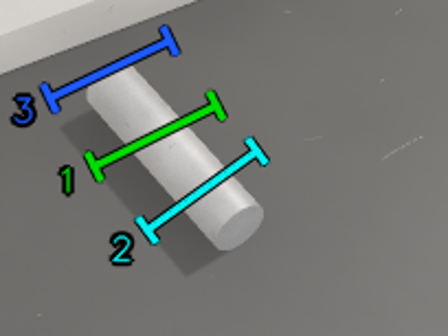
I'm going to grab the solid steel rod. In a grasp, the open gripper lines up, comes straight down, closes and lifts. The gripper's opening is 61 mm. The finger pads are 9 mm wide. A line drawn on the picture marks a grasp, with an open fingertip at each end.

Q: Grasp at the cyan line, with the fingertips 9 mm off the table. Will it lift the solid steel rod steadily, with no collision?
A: Yes.
